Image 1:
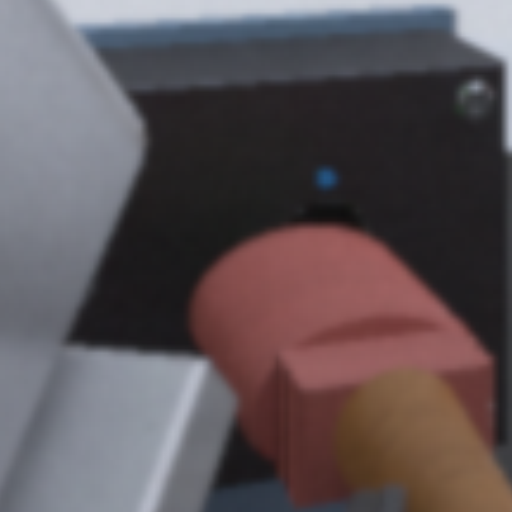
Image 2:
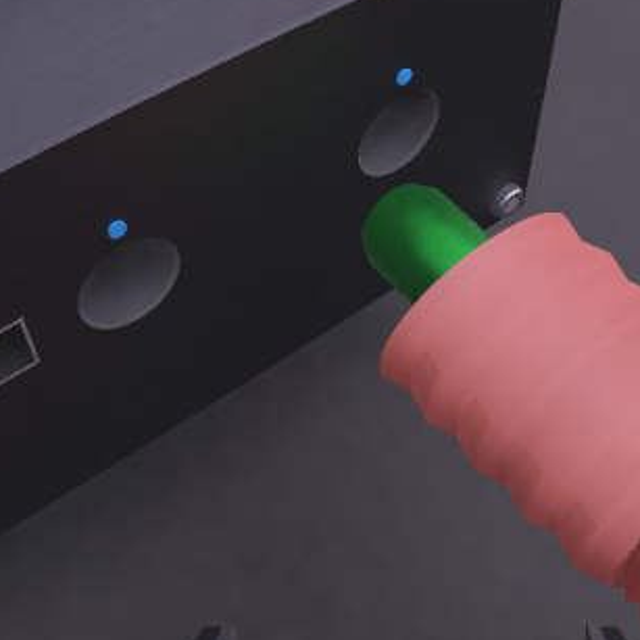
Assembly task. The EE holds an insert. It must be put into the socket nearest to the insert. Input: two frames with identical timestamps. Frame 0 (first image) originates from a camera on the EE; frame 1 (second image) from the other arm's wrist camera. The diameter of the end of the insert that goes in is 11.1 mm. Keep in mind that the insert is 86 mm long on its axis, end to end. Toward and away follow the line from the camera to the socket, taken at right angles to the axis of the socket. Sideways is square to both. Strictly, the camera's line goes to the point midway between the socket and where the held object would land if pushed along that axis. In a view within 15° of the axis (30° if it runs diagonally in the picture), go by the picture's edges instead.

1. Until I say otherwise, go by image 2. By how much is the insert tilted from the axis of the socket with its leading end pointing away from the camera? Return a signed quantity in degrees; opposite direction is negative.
0
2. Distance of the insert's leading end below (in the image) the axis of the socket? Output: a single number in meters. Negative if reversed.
0.008
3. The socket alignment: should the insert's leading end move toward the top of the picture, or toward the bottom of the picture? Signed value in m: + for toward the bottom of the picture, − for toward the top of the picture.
-0.008
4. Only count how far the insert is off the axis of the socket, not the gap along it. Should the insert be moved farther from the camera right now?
Yes
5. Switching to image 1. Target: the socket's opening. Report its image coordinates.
[326, 244]
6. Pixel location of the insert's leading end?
[275, 268]
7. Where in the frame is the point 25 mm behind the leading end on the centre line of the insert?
[322, 333]
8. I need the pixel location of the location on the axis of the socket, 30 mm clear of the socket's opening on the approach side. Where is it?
[387, 313]
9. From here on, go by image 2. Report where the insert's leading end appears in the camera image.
[391, 215]
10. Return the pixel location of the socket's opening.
[399, 132]
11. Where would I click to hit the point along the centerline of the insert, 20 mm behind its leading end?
[516, 330]
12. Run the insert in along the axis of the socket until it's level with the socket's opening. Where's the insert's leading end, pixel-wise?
[337, 164]
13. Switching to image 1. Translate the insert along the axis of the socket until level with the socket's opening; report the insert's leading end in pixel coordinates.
[259, 247]
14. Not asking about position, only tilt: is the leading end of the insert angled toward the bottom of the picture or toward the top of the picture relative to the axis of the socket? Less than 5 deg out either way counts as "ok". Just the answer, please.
ok
